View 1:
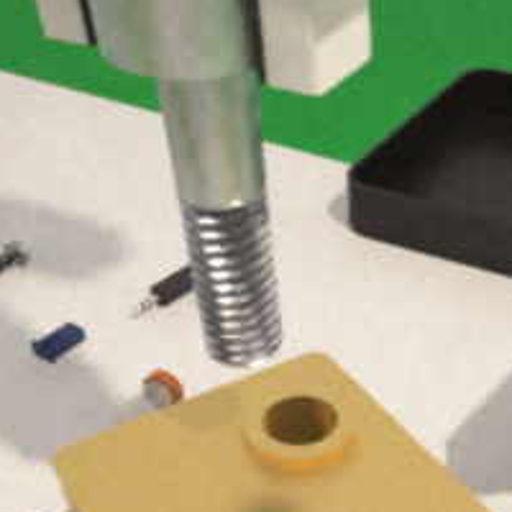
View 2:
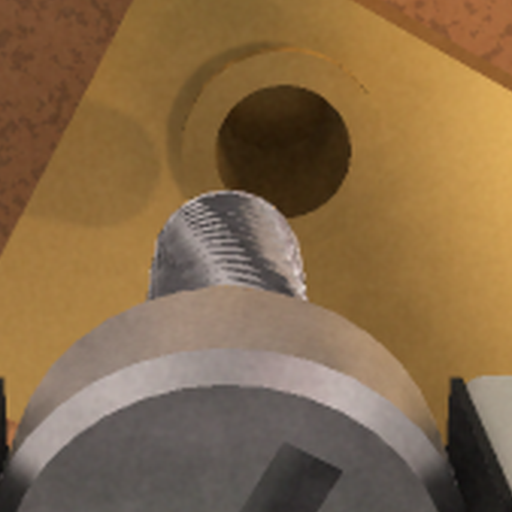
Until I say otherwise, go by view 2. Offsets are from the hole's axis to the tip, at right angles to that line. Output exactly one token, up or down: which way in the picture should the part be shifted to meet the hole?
up
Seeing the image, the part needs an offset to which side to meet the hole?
The right
